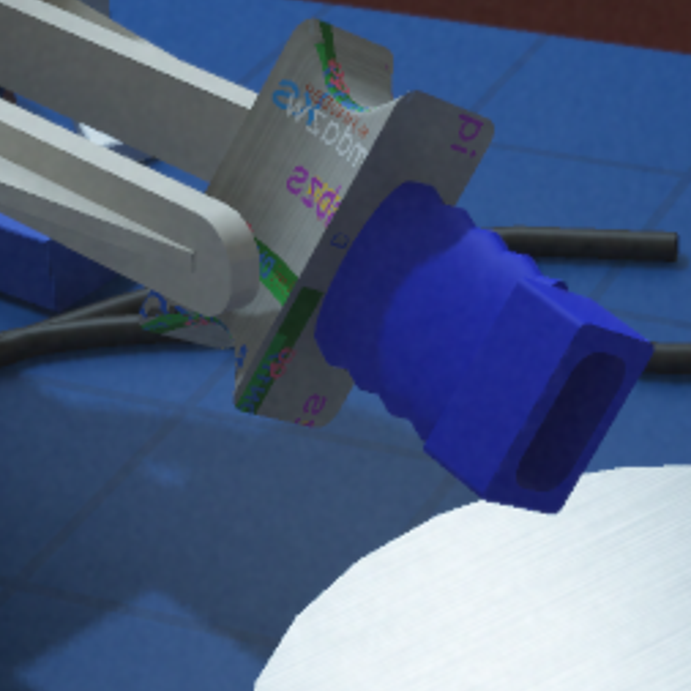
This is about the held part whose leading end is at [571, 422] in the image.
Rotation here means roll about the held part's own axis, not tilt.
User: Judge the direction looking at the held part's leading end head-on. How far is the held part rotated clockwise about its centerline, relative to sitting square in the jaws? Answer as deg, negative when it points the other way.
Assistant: 28
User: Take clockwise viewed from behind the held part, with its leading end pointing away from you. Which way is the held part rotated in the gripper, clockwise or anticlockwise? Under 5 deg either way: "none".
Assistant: Anticlockwise
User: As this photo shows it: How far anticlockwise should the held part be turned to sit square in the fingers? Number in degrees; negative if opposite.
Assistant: 28
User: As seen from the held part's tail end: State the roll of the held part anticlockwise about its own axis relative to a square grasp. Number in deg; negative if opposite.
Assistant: 28
